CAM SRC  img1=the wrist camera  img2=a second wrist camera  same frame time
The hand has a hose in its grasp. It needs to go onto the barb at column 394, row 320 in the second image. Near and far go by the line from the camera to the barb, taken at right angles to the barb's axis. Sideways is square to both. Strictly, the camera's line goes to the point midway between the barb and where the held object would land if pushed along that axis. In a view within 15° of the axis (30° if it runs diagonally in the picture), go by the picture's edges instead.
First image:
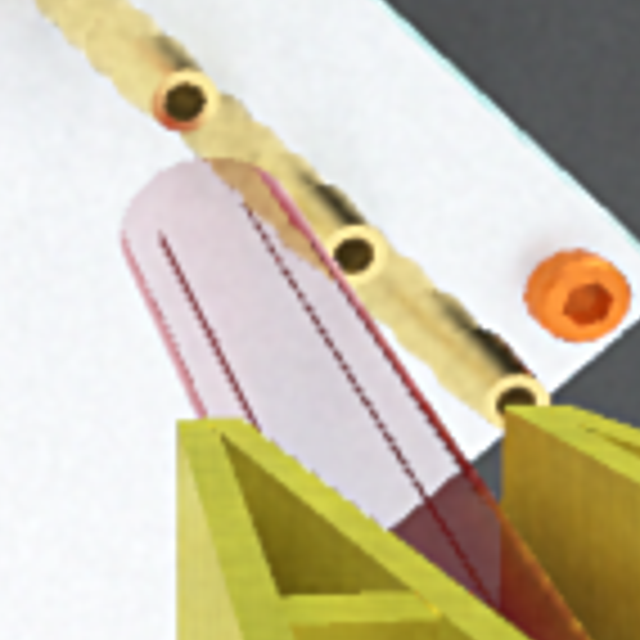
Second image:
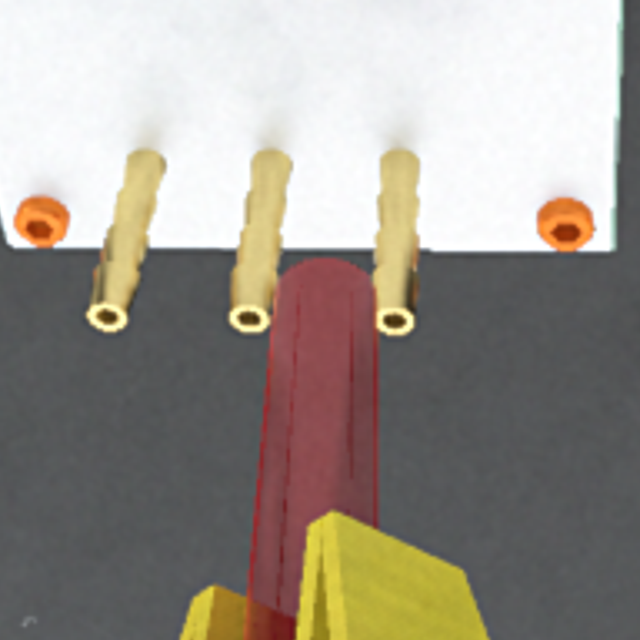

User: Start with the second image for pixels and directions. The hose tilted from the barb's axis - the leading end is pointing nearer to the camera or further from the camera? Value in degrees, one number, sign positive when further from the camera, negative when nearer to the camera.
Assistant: +7

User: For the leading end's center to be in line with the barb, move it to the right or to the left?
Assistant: Right

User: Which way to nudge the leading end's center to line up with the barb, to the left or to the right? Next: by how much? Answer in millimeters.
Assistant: Right, 6.5 mm

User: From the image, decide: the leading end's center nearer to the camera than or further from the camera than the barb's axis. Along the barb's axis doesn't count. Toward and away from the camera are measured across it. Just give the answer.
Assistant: Nearer

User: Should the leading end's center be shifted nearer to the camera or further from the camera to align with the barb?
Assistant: Further

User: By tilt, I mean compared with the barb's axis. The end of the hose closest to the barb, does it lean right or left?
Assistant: It leans left.

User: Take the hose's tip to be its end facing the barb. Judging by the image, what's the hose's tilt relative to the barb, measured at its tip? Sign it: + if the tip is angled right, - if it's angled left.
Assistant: -2°

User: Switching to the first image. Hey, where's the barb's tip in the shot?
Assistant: (185, 102)

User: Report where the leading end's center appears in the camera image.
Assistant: (207, 231)

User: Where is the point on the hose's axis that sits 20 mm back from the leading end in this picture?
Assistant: (327, 446)

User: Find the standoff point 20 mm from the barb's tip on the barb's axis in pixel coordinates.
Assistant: (359, 267)

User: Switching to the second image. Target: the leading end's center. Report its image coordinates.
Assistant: (326, 296)

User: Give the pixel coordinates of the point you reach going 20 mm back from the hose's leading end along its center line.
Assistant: (317, 489)

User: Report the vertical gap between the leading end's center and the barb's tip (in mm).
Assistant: 0.9 mm

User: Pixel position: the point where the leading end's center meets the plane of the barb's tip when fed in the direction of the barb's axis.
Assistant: (326, 287)

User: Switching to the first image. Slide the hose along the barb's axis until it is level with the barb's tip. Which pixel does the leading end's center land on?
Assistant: (200, 224)
